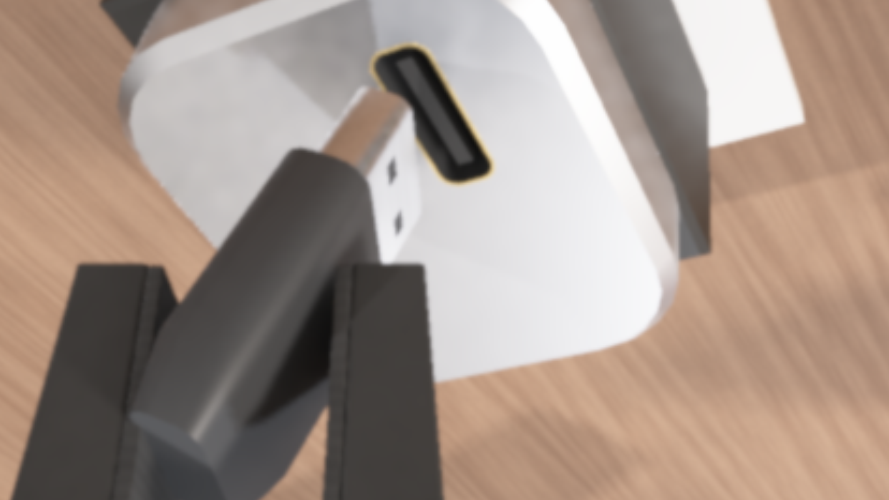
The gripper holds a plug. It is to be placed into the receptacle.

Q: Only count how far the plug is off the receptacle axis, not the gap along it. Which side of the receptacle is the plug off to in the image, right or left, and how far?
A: Left, 3 mm
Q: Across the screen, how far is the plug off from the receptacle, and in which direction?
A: 3 mm to the left
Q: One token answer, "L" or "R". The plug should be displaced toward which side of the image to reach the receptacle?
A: R
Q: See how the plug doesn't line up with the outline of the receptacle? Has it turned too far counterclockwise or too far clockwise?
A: clockwise
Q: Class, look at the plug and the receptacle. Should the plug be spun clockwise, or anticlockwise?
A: anticlockwise
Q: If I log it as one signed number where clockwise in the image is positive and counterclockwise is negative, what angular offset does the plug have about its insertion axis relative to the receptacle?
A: 25.9°
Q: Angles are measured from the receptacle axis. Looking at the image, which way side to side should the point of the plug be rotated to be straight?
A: Left
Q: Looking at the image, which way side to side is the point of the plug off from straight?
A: Right
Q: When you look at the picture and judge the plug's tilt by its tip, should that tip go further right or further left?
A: The tip should go further left.
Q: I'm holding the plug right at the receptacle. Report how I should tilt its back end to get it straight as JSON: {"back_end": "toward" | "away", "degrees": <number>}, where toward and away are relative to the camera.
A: {"back_end": "toward", "degrees": 10.0}
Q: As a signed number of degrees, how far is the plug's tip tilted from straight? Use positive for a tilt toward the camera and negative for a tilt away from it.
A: +10.0°
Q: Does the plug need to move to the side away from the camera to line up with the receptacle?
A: No
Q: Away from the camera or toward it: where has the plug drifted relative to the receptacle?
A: Away from it
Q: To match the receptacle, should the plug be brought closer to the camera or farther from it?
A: Closer
